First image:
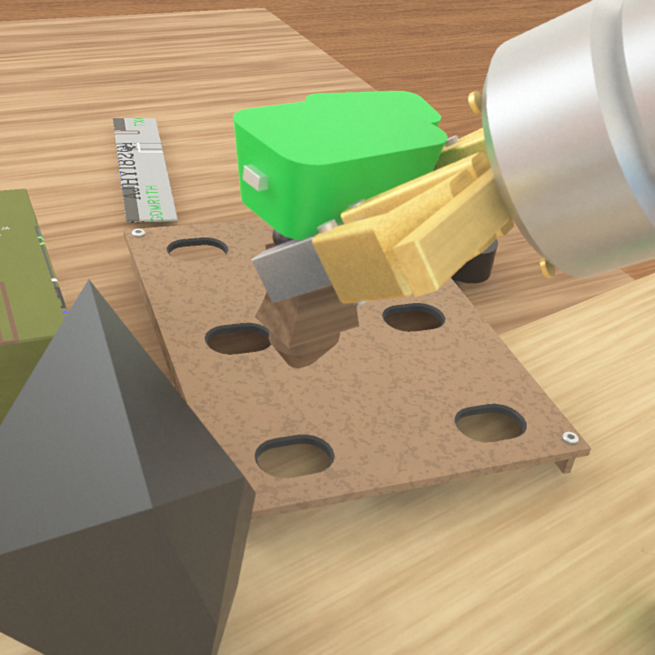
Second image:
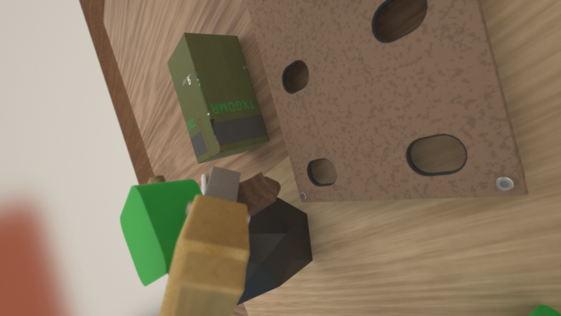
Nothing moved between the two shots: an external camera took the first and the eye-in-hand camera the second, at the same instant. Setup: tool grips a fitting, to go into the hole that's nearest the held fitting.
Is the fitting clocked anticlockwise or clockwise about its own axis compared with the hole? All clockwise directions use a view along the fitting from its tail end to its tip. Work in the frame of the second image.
Anticlockwise
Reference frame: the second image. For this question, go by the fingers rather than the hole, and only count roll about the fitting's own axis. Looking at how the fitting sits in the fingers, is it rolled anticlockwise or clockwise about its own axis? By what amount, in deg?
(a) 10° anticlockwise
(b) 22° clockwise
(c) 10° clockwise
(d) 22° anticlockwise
b
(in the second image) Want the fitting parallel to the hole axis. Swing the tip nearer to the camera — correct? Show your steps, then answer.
If it were straight, the fitting would be seen about 55° from end-on
It's seen about 52° from end-on
Its tail end leans 55 - 52 = 3° nearer to the camera, so its tip points further from the camera
Final answer: Yes
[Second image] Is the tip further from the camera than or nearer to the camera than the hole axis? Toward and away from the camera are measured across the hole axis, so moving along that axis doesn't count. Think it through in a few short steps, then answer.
The second image: tip at [275, 187], hole at [320, 172]
The first image: tip at [300, 360], hole at [294, 455]
Let g be the gap along the axis, d the offset away from the second image's camera, and s the offset downward in the second image
s ≈ -1.7 mm
In the second image it looks 28.0 mm out along the axis: 0.7 g + 0.71 d = 28.0
In the first image it looks 28.8 mm out along the axis: 0.73 g - 0.36 d - 0.57 s = 28.8
Solving: g = 38.7 mm, d = 1.2 mm
Final answer: Further
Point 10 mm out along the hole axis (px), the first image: [297, 432]
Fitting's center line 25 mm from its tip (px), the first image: [312, 292]
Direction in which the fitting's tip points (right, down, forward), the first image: [-0.16, 0.82, 0.55]
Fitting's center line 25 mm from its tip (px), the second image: [241, 200]
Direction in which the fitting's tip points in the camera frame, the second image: [0.72, -0.22, 0.66]
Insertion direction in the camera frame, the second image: [0.75, -0.22, 0.62]
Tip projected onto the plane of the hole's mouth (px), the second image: [318, 170]
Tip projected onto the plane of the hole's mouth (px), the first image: [289, 453]
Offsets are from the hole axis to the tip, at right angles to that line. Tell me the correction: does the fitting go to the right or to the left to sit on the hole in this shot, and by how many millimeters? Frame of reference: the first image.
To the right, 1.9 millimeters
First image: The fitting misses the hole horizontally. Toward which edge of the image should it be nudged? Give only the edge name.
right
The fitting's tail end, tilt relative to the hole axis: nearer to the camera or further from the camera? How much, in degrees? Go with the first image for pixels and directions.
1° further
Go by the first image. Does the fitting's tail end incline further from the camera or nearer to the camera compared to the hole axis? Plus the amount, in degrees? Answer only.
1° further
